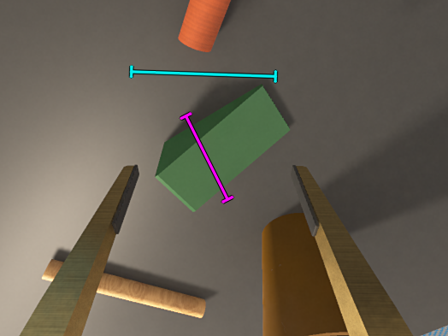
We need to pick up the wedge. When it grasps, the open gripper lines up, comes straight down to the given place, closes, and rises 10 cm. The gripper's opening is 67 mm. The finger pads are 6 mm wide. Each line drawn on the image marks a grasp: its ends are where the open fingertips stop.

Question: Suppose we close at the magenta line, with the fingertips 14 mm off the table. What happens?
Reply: It's held firmly, and lifts cleanly.
